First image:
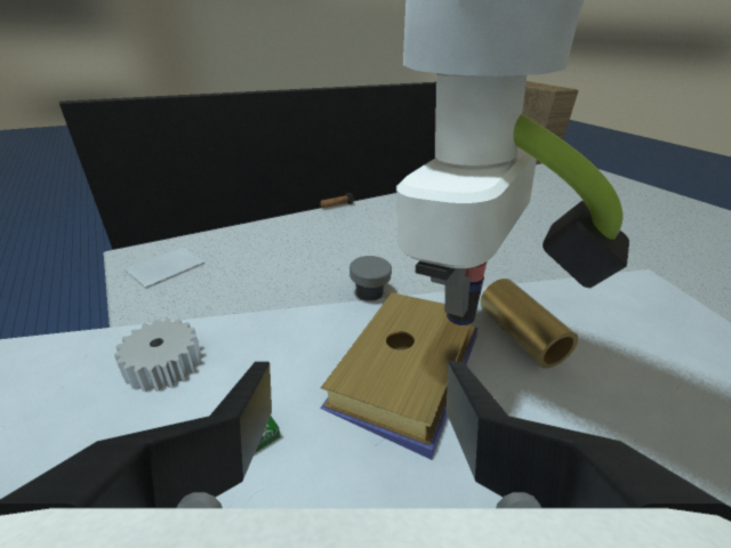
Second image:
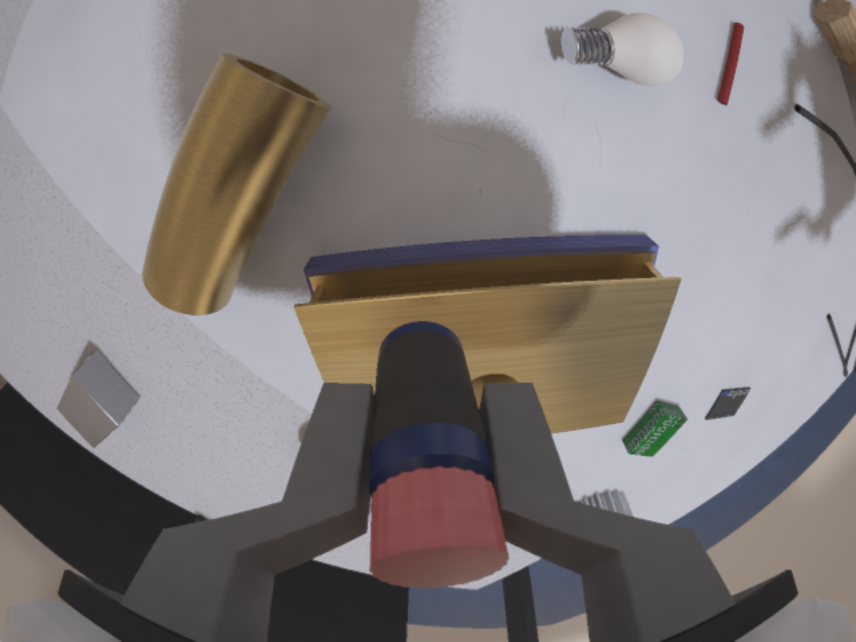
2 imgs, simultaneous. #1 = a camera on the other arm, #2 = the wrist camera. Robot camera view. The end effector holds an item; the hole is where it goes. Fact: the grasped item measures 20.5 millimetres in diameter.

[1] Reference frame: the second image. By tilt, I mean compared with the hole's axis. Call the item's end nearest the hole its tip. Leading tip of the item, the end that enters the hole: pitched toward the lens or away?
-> Away

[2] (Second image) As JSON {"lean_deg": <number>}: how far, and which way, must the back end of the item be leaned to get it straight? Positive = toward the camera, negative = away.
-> {"lean_deg": -6}

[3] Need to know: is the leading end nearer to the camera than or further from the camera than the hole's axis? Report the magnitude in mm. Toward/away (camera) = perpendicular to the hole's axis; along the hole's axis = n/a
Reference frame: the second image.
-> nearer, 39 mm

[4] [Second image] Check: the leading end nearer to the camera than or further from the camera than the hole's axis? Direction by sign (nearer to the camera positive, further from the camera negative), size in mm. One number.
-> 39

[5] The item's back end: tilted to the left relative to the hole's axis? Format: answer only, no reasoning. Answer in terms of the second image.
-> no

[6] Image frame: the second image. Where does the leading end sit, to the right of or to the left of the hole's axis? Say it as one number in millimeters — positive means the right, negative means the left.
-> -19

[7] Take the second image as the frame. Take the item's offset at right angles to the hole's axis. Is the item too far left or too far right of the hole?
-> left
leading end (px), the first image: (459, 317)
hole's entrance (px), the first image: (400, 340)
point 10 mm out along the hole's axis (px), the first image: (399, 329)
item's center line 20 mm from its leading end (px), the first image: (464, 296)
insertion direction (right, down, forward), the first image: [0.07, 0.86, 0.50]
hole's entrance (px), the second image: (491, 394)
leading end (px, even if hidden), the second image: (420, 352)
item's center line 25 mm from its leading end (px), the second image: (427, 430)
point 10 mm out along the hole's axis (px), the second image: (494, 416)
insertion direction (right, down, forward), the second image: [0.00, -0.61, 0.79]
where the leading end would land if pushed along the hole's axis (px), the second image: (421, 311)
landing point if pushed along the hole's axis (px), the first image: (458, 336)
